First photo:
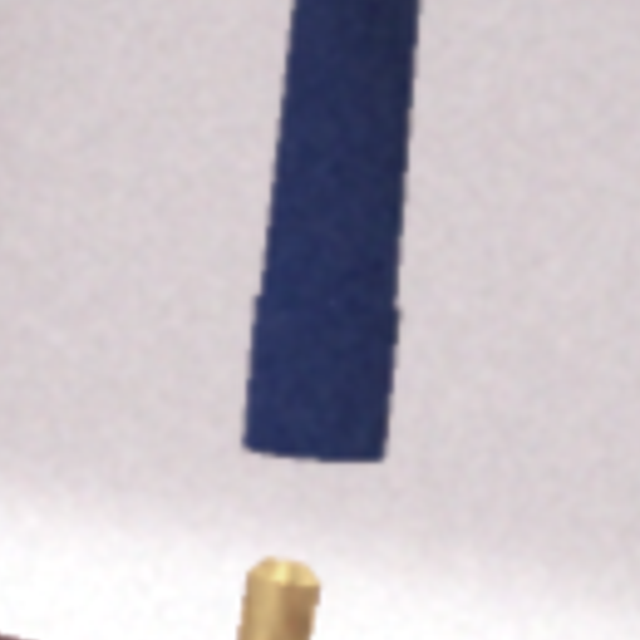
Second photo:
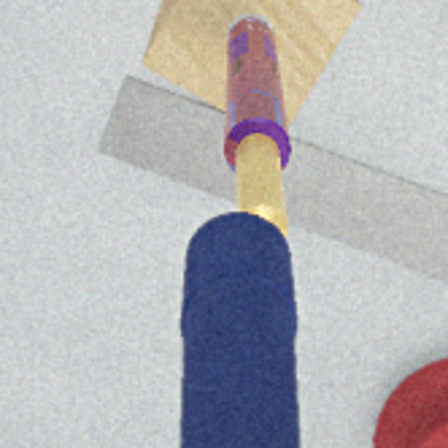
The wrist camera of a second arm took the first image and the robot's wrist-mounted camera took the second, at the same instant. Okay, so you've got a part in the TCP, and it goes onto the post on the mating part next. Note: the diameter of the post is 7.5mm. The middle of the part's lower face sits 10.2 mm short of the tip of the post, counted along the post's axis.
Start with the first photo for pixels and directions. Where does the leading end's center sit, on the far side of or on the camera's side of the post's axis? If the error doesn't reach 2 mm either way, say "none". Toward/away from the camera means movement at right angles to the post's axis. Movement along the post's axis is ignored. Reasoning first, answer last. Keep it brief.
The first photo: leading end at (313, 454), post at (287, 561)
The second photo: leading end at (238, 258), post at (262, 234)
Let g be the gap along the axis, d the offset away from the first photo's camera, and s the offset to the right in the first photo
s ≈ 0.8 mm
In the first photo it looks 10.6 mm out along the axis: 0.99 g + 0.12 d = 10.6
In the second photo it looks -3.4 mm across the axis (right is positive): -0.97 d + 0.25 s = -3.4
Solving: g = 10.3 mm, d = 3.7 mm
Answer: Far side
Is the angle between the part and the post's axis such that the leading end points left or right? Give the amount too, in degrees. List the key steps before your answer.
Leading end at (313, 454)
30 mm back along its center line: (344, 133)
If it were straight, that would be at (366, 136)
The difference has a component of 22.2 px left
At about 10.64 px/mm, that's 22.2 / 10.64 = 2.1 mm
Its back end leans asin(2.1 / 30) = 4° that way, so its leading end points right
Answer: 4° right
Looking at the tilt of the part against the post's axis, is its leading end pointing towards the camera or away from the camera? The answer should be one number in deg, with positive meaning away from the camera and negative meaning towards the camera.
1
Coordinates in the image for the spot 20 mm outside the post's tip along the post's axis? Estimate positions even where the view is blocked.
(321, 353)
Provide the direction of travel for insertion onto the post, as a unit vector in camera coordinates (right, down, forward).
[-0.16, 0.96, 0.24]
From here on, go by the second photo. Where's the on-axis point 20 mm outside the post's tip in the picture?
(267, 308)
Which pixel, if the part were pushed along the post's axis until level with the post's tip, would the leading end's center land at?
(238, 224)
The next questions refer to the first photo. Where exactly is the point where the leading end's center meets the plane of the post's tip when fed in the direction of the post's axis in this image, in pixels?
(296, 558)
